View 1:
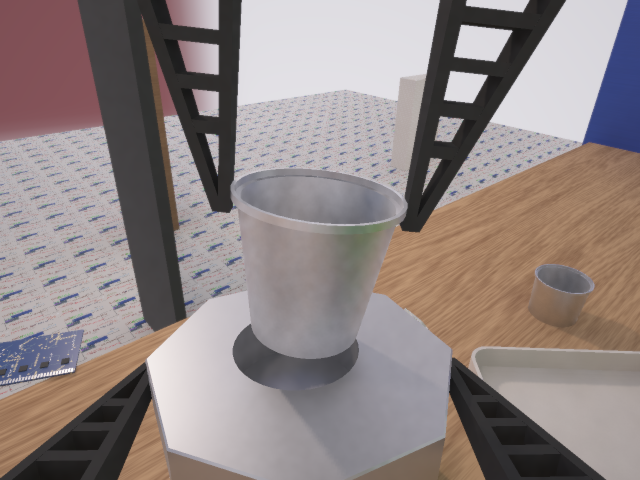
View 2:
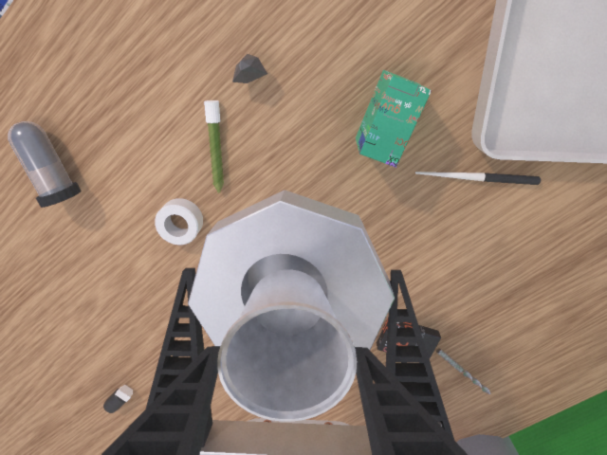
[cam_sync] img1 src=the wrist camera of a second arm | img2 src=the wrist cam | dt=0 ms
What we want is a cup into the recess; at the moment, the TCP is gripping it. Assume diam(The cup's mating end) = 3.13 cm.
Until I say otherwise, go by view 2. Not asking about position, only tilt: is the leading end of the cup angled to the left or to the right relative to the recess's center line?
Left
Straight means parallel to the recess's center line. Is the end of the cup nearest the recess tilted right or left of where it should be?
left
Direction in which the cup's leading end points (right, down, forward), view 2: [-0.02, -0.33, 0.94]
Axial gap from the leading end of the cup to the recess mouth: 7.9 mm
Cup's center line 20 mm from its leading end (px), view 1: [311, 264]
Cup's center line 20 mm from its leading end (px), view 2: [287, 330]
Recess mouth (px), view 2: [284, 294]
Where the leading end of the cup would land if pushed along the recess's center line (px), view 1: [304, 346]
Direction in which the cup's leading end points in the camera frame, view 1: [-0.10, 0.91, 0.41]
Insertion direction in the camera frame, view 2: [0.07, -0.34, 0.94]
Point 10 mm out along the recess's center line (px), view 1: [296, 318]
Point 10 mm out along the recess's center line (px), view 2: [281, 305]
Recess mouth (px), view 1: [296, 345]
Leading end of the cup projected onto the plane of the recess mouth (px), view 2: [289, 294]
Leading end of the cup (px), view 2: [288, 303]
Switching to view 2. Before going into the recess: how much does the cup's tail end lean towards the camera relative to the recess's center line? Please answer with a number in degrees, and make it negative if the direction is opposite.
1
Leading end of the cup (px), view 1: [304, 324]
